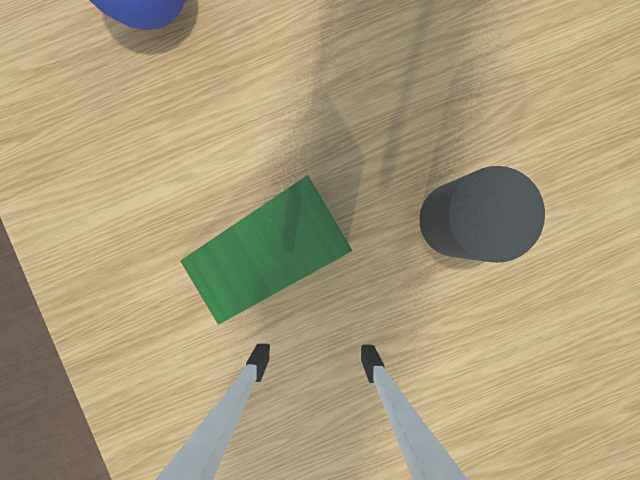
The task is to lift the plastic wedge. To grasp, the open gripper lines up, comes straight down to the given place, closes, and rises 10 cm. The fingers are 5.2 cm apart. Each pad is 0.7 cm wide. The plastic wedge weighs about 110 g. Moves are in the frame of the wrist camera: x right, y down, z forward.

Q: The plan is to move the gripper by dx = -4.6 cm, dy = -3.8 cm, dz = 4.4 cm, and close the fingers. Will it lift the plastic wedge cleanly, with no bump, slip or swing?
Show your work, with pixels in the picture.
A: Open fingertips: [218, 275] and [289, 276]
Their height above the table: 1.0 cm
Way in: a finger hits the plastic wedge at [298, 273].
Answer: No

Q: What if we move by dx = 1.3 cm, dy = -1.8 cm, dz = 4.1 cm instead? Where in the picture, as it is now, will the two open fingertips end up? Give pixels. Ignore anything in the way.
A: [298, 303] and [369, 304]

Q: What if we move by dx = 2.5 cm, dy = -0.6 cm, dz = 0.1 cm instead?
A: [313, 340] and [403, 341]

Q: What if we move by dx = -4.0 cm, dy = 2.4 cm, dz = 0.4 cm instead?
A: [202, 390] and [291, 391]

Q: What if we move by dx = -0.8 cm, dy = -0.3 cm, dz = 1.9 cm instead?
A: [263, 335] and [344, 336]
